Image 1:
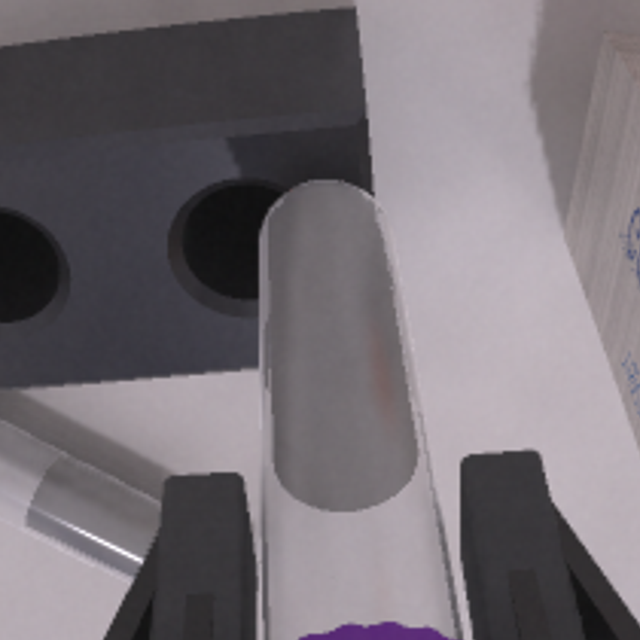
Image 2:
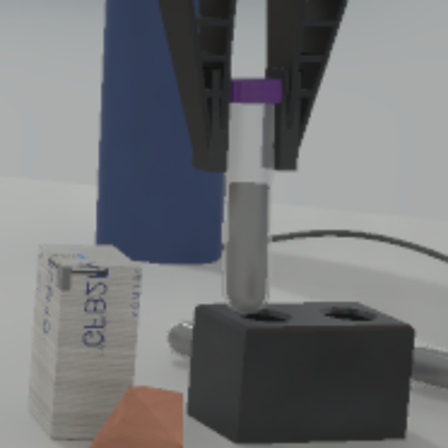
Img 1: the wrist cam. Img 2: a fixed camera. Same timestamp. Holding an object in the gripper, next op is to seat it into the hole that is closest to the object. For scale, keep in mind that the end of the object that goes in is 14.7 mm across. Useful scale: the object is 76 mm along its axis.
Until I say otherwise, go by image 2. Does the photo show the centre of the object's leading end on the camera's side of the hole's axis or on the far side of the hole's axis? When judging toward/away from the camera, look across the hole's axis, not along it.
Camera's side

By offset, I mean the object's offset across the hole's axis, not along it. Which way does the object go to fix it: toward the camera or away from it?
Away from the camera, 8.8 mm.

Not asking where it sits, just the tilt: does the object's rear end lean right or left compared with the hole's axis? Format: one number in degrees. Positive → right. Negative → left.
-3.0

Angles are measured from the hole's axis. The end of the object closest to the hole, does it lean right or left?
It leans right.

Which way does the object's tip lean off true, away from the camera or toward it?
Toward

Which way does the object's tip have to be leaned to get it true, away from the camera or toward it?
Away

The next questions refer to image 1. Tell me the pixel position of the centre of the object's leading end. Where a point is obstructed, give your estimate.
(323, 214)

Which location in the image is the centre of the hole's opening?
(246, 249)

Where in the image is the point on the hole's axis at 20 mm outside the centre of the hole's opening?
(238, 343)

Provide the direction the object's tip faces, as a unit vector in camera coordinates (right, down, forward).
[-0.08, -0.59, 0.80]

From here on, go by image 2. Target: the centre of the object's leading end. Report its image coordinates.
(245, 313)

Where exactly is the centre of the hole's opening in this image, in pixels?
(264, 315)

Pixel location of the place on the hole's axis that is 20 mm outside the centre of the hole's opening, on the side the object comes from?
(268, 255)

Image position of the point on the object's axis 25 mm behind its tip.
(247, 236)

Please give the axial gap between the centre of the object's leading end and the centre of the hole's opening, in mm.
1.9

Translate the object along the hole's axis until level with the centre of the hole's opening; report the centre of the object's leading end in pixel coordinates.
(245, 319)

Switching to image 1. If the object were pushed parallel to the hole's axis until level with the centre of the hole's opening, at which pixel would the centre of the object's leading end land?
(323, 206)
